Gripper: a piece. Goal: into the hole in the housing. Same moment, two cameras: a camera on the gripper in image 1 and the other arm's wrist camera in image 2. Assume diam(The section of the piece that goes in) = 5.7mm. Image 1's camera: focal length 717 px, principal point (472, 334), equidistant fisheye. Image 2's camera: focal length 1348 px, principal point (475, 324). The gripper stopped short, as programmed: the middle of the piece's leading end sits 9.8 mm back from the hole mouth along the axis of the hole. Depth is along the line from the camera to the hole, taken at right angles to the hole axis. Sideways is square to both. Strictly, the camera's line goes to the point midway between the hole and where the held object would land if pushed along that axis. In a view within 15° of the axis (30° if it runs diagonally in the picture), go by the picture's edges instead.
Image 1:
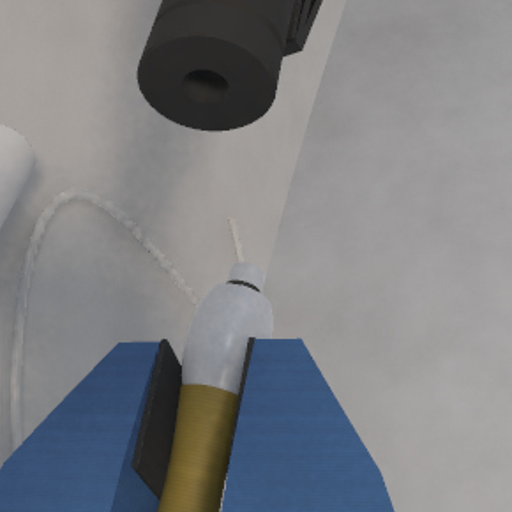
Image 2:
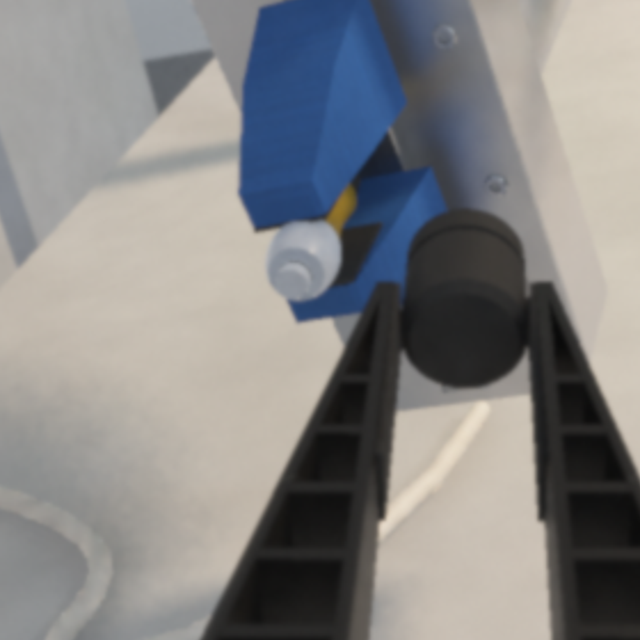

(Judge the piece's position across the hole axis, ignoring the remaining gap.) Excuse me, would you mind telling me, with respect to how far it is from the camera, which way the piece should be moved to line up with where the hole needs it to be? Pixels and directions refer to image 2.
Nearer the camera

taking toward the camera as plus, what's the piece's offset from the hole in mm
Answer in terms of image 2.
-14.6 mm

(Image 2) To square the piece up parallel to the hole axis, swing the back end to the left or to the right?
Left

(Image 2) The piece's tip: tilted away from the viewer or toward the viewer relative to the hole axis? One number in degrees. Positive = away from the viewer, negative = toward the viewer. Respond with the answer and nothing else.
-8.0

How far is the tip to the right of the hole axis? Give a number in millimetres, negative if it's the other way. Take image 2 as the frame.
-27.7
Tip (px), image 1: (248, 271)
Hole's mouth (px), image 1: (205, 86)
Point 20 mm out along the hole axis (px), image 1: (175, 214)
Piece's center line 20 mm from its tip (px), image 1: (216, 390)
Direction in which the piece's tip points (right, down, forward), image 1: [0.12, -0.91, 0.41]
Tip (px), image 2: (291, 284)
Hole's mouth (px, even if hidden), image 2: (466, 260)
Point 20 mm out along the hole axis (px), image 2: (467, 203)
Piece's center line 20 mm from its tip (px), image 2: (309, 244)
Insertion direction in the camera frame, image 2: [0.00, 0.52, -0.85]
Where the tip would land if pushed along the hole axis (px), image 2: (284, 314)
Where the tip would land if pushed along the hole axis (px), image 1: (255, 219)

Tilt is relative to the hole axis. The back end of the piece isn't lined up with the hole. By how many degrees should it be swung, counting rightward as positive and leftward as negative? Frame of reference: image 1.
+7.9°

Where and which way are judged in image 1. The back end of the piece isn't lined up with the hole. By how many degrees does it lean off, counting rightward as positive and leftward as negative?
-7.9°

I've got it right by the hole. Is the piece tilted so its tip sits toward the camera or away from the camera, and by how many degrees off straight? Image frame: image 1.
Tip toward the camera, 3.6°

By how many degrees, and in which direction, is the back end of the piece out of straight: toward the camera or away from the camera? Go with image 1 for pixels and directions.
3.6°, away from the camera
